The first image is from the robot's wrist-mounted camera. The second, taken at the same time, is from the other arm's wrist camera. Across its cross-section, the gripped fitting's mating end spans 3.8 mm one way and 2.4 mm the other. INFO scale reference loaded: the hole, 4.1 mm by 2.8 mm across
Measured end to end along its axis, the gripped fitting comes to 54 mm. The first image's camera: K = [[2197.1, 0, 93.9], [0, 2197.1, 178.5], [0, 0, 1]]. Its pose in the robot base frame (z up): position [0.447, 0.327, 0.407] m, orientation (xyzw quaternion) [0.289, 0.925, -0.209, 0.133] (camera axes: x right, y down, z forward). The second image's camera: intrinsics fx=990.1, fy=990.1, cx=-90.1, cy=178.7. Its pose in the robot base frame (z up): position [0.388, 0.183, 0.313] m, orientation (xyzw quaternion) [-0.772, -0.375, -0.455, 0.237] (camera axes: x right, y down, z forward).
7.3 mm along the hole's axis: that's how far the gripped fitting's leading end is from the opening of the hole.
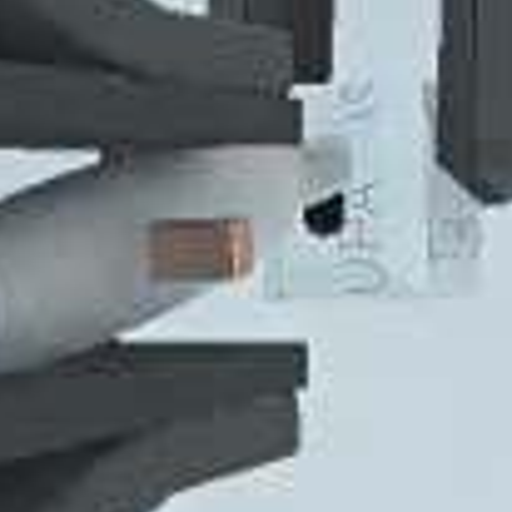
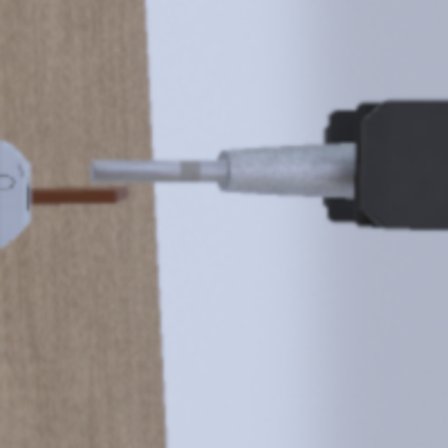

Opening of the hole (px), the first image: (323, 206)
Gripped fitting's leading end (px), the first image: (334, 162)
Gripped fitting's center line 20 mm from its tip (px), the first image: (227, 203)
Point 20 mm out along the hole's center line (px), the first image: (219, 207)
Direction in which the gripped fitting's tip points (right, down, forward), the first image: [0.39, -0.12, 0.91]
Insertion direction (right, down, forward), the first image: [0.40, 0.01, 0.92]
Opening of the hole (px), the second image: (27, 198)
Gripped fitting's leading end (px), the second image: (91, 171)
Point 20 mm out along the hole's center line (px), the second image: (208, 199)
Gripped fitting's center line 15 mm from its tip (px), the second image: (229, 170)
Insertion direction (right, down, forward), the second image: [-0.98, 0.00, 0.19]
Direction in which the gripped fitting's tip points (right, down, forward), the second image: [-1.00, 0.00, 0.06]
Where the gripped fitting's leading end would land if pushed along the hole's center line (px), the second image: (26, 171)
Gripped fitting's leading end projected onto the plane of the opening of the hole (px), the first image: (367, 164)

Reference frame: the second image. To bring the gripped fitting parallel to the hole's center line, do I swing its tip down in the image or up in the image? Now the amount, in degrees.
0 degrees

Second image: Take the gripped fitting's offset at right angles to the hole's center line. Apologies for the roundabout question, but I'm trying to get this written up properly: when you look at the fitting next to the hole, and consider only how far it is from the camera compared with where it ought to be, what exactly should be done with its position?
Move it farther from the camera

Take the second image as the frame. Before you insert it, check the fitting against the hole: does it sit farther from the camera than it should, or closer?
Closer

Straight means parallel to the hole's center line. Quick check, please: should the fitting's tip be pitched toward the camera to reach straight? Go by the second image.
No
